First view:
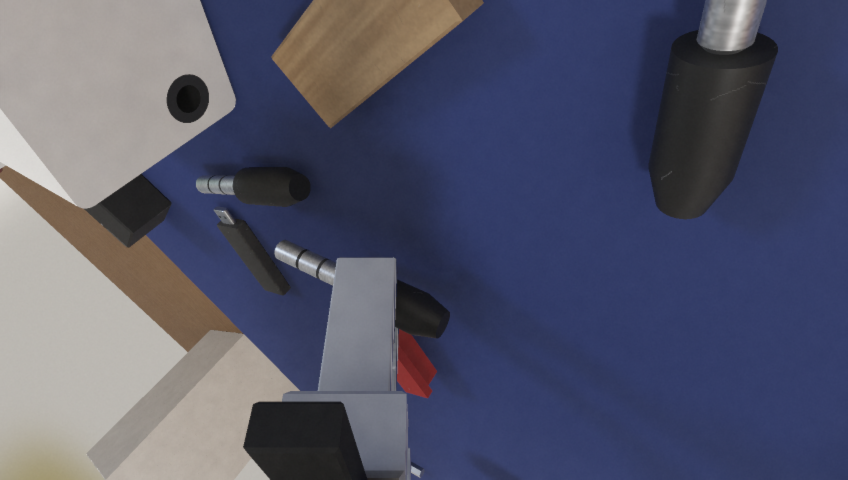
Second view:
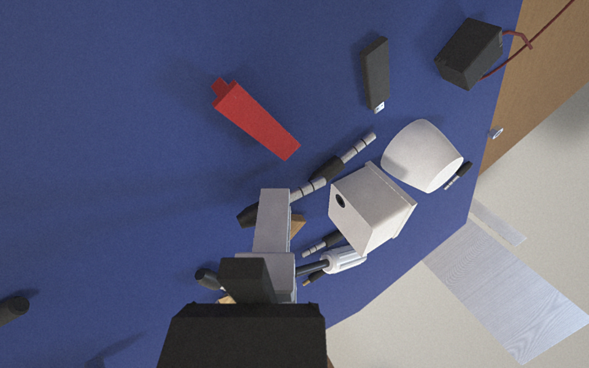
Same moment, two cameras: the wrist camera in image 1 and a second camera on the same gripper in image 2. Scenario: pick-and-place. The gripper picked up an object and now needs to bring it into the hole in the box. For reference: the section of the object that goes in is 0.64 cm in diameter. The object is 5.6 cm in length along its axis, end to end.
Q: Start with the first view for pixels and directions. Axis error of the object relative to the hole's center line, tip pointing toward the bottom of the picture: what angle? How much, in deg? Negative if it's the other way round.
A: 1
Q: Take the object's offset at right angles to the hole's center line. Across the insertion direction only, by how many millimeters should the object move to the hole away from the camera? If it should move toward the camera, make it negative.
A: -34.0 mm
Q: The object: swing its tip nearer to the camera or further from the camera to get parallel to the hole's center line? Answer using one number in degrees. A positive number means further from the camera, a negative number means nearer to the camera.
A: 0
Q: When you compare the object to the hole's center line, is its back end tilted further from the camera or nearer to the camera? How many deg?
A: 0 degrees
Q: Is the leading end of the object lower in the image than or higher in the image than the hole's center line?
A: lower
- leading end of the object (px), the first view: (279, 248)
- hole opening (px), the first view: (188, 99)
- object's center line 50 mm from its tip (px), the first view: (423, 315)
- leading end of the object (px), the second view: (324, 179)
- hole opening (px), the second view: (340, 200)
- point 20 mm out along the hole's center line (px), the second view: (319, 212)
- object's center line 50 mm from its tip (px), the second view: (249, 217)
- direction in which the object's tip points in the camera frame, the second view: [0.86, -0.42, 0.28]
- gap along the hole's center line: 19.7 mm
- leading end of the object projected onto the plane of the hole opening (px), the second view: (349, 166)
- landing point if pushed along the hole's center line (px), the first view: (233, 225)
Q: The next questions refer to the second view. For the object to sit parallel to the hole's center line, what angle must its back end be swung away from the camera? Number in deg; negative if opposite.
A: -1
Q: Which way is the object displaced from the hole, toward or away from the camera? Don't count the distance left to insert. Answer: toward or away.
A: toward
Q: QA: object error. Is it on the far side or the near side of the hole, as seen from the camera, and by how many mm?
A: Near side, 39.5 mm
